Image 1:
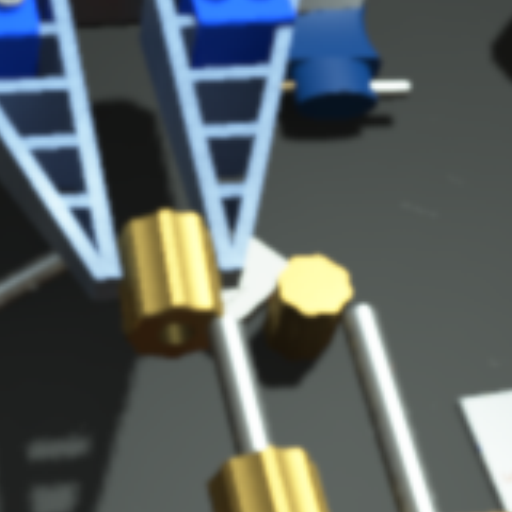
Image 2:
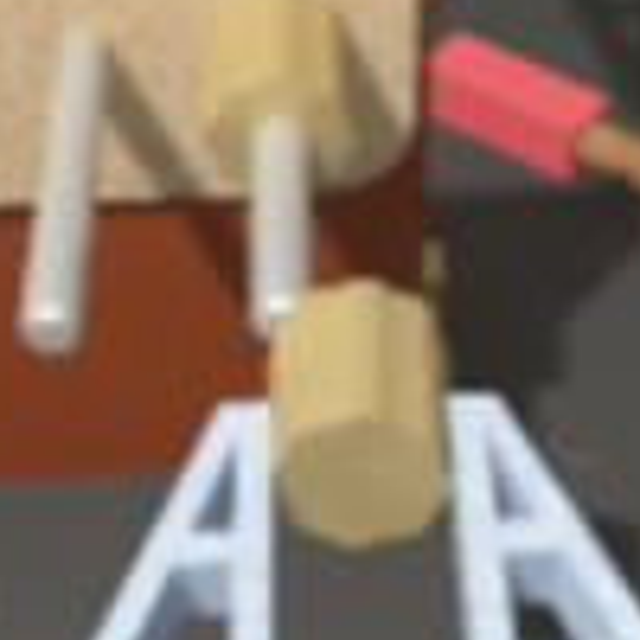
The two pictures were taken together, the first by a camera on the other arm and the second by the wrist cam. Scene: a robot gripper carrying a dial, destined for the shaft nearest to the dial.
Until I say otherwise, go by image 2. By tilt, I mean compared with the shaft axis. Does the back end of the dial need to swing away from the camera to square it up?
Yes
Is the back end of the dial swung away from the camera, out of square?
No
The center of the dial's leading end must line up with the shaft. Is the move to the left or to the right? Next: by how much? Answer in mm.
left, 7.0 mm
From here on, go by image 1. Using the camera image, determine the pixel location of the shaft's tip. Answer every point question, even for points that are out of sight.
[223, 325]
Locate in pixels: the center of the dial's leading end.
[176, 334]
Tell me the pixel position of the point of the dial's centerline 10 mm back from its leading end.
[168, 280]
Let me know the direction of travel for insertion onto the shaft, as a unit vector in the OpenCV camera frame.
[0.13, 0.88, -0.47]
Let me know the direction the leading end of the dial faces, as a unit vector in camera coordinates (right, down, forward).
[0.09, 0.91, -0.40]
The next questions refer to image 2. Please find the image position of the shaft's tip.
[282, 324]
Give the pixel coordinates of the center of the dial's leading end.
[359, 345]
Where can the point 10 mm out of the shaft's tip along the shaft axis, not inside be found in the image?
[284, 405]
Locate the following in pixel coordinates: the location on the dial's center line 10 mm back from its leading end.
[359, 420]
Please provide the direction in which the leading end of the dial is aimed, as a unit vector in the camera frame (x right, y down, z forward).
[0.01, -0.65, 0.76]
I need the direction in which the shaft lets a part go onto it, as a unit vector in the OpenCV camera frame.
[-0.03, -0.71, 0.71]
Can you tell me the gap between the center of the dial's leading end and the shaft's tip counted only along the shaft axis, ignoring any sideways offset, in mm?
0.8 mm
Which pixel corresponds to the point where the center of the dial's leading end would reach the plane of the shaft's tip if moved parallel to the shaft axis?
[358, 339]
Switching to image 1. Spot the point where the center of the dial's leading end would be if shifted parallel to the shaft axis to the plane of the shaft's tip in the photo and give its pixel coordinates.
[177, 338]
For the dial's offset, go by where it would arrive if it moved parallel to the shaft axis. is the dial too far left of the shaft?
yes
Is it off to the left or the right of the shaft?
left
